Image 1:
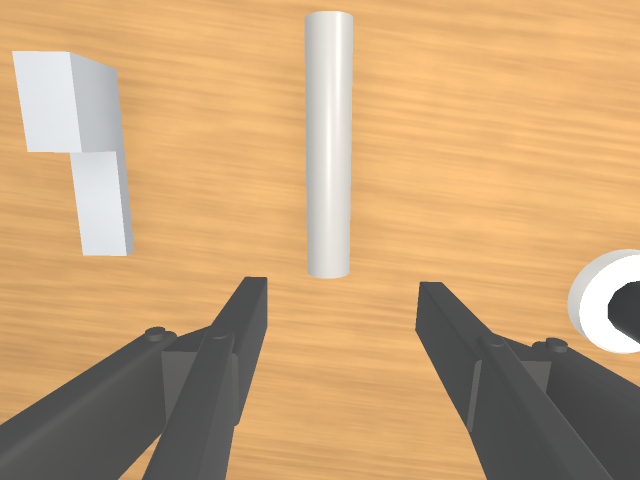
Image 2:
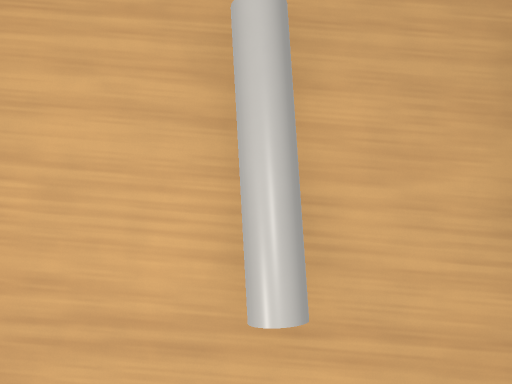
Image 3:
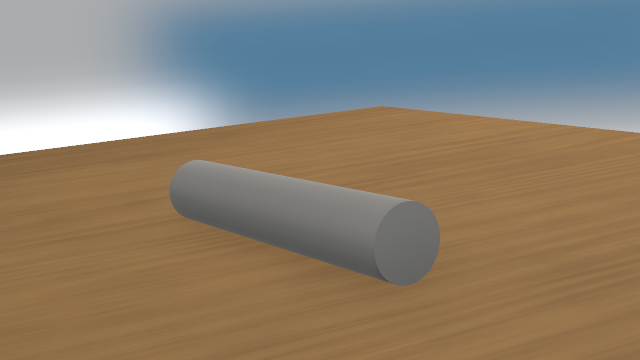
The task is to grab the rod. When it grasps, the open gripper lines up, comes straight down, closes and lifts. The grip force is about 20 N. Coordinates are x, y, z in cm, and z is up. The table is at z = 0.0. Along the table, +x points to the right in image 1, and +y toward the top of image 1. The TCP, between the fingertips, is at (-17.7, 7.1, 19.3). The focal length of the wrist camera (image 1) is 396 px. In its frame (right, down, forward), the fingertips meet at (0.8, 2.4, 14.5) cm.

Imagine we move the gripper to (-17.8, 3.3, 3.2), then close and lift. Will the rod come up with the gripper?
No

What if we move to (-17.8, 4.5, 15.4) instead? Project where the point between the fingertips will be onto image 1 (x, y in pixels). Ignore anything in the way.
(335, 322)

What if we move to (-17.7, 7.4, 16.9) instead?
(339, 277)
